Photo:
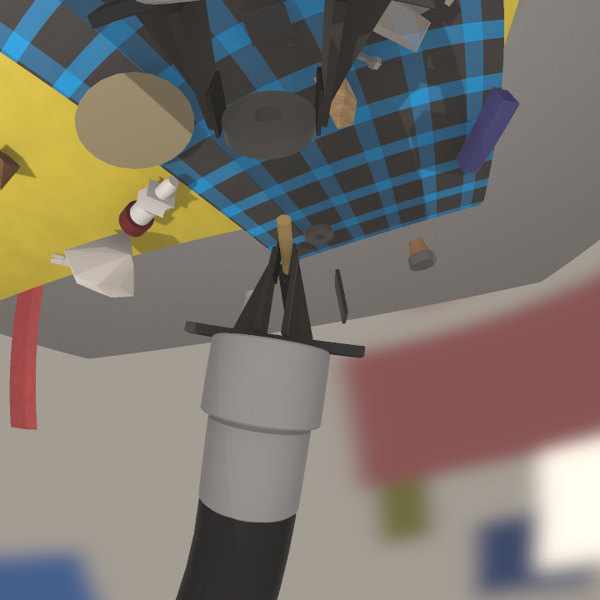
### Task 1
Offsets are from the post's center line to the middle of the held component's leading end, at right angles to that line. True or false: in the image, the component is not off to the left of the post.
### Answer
False
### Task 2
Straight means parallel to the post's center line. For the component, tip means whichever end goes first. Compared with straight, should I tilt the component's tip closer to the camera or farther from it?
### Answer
Closer to the camera.
